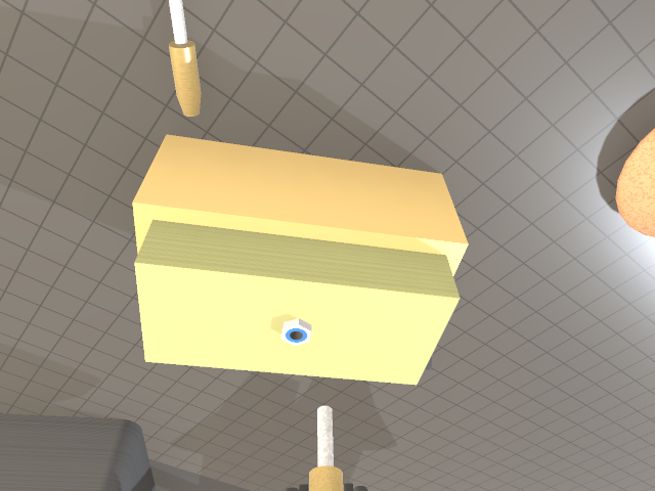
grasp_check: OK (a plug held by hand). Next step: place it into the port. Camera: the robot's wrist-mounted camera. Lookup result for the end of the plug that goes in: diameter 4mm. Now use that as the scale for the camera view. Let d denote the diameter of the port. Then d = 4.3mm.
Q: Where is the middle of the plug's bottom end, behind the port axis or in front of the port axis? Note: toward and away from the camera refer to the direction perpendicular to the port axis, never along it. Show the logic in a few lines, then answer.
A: Leading end at (324, 407), port at (296, 335)
Gap along the axis ≈ 26.7 mm
Pushed straight in, it lands at (323, 331)
Its miss has a component of 3.7 px toward the viewer
Scale that way ≈ 2.05 px/mm
Offset = 3.7 / 2.05 = 1.8 mm
Answer: In front
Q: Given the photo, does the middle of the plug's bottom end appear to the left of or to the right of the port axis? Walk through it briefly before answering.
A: Leading end at (324, 407), port at (296, 335)
Gap along the axis ≈ 26.7 mm
Pushed straight in, it lands at (323, 331)
Its miss has a component of 27.0 px to the right
Scale that way ≈ 3.16 px/mm
Offset = 27.0 / 3.16 = 8.5 mm
Answer: Right
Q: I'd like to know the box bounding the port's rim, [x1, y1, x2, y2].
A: [289, 331, 303, 339]
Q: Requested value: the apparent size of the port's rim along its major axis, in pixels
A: 14 px
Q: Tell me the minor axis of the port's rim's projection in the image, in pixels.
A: 9 px
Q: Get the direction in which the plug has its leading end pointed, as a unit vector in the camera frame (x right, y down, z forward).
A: [-0.02, -0.64, 0.77]
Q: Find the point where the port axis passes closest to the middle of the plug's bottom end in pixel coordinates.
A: (293, 411)
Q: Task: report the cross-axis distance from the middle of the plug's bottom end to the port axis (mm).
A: 8.7 mm
